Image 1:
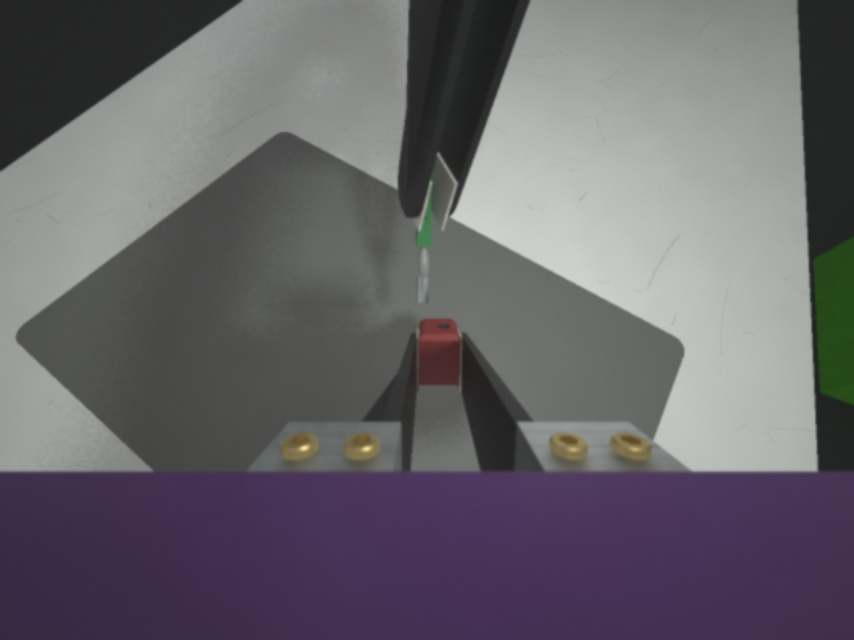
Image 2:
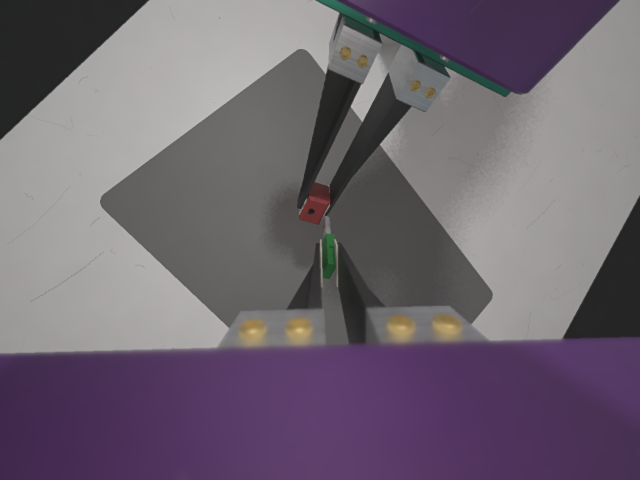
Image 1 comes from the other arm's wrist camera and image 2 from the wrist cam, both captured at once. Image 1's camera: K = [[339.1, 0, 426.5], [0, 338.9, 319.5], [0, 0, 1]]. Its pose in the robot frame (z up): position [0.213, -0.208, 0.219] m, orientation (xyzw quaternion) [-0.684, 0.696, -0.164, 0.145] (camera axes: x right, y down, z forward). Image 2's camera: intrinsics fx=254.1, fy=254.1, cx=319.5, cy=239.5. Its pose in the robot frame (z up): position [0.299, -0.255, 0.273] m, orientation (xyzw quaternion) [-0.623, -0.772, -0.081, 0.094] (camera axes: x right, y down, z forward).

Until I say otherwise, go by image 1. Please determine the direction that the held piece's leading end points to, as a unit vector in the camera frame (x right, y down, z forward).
[0.00, 0.95, 0.31]

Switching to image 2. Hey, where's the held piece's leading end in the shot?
(325, 219)

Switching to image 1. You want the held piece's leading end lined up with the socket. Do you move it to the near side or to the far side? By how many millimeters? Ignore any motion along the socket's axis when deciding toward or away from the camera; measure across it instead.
far side, 7 mm

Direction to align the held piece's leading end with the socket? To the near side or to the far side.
far side

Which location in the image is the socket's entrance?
(444, 326)

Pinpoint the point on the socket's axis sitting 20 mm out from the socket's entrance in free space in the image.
(445, 279)

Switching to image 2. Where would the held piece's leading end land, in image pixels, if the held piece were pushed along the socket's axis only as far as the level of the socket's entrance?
(325, 207)

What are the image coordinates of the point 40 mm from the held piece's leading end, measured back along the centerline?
(328, 264)

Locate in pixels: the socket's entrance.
(310, 211)

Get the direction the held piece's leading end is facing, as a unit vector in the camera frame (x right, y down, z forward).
[-0.02, -0.72, 0.70]

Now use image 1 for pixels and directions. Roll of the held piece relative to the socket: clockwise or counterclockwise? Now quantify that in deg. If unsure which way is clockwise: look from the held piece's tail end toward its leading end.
Can't tell exactly from this view: probably between 23° clockwise and 15° counterclockwise. I'd look again from closer, or from another side.

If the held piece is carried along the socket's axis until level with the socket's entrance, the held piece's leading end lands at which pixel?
(423, 331)

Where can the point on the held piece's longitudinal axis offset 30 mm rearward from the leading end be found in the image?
(423, 220)

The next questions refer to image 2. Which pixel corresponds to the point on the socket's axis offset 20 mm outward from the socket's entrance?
(310, 230)

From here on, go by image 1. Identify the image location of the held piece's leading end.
(423, 301)

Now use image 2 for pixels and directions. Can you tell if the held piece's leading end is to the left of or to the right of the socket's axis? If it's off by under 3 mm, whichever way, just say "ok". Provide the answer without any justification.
right
